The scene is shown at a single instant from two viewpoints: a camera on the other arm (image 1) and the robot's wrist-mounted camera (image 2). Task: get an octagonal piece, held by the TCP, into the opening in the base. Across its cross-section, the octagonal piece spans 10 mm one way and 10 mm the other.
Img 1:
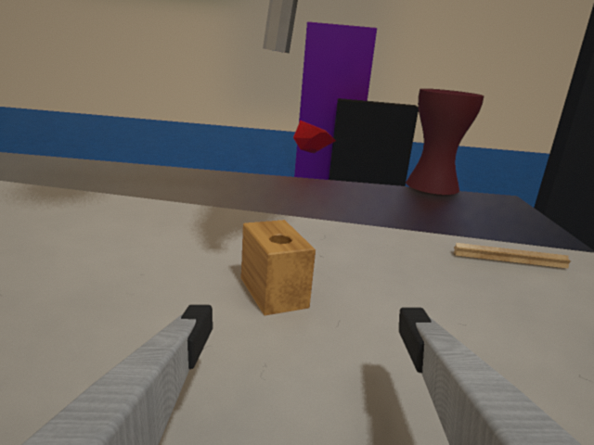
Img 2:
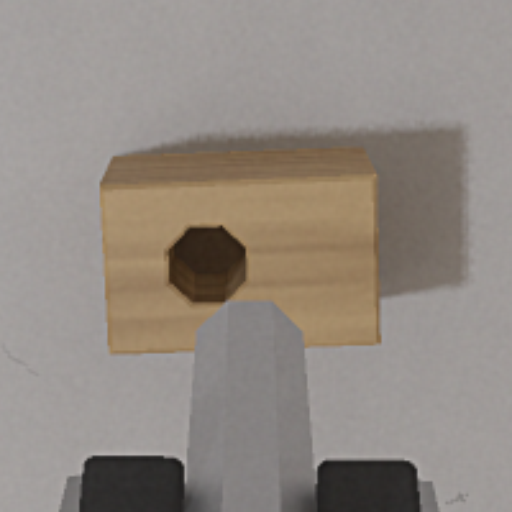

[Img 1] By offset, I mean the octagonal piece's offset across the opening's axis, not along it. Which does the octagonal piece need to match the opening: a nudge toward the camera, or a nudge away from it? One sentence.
It needs a nudge toward the camera.
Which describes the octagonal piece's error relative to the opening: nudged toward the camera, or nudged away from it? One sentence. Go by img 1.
It's nudged away from the camera.
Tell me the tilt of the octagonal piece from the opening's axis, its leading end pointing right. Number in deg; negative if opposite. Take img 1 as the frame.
-6
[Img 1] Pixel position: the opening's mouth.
(280,238)
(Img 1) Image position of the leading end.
(276,50)
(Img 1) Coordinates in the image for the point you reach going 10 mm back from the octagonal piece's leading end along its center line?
(280,24)
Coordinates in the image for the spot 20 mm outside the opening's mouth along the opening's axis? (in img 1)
(283,198)
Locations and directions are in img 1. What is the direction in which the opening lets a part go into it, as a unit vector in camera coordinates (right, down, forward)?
[-0.08, 0.93, 0.37]
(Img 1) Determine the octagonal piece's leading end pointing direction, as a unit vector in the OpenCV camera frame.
[-0.18, 0.93, 0.33]
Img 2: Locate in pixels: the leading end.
(249,351)
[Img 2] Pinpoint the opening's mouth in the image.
(207,265)
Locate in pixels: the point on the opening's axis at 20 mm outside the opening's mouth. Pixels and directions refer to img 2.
(205,293)
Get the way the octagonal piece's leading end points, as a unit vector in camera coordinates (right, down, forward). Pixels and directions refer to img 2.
[-0.01, -0.34, 0.94]
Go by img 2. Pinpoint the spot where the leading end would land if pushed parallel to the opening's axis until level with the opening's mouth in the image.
(245,220)
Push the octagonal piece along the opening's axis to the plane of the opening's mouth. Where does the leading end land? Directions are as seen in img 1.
(264,235)
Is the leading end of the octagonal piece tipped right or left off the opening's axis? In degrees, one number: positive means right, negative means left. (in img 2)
0
